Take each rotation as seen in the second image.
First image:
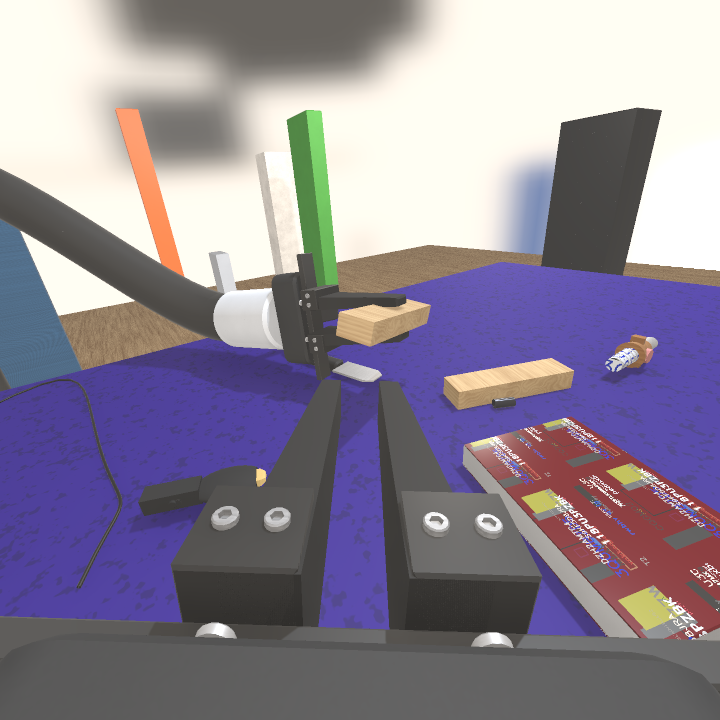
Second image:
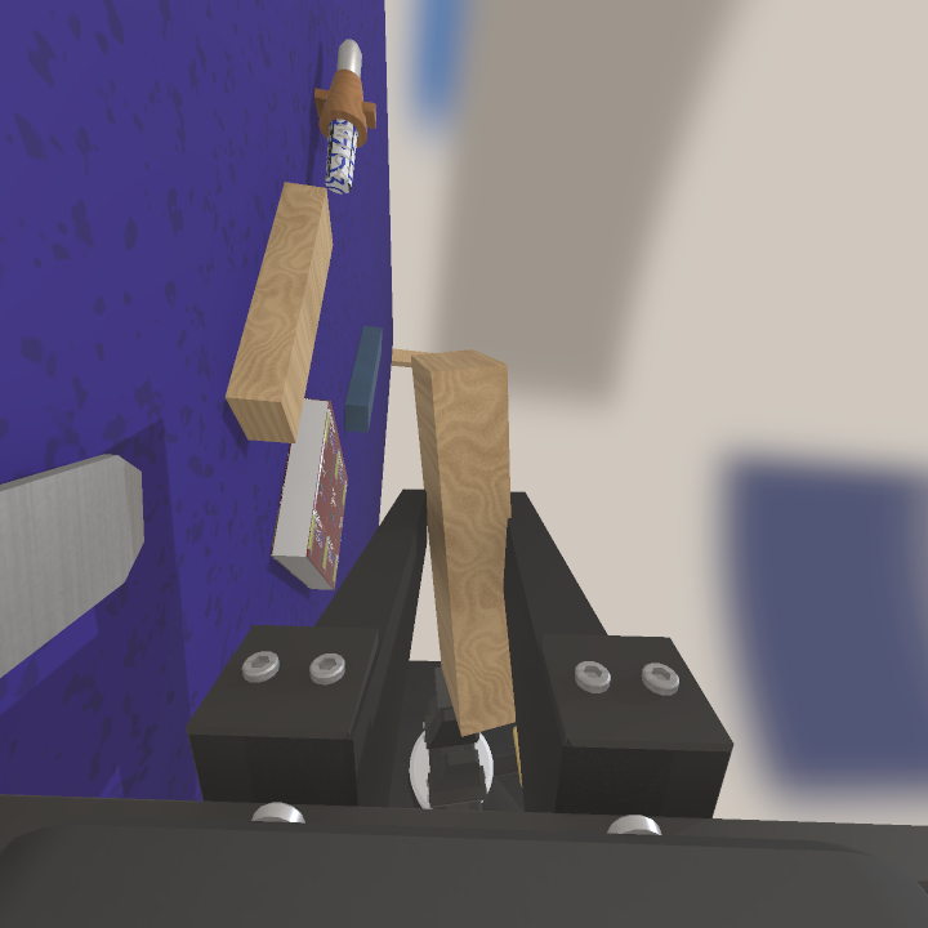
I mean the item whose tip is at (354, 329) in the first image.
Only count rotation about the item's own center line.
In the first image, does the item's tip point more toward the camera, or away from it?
toward

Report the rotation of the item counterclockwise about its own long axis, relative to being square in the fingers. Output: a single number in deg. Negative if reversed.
15
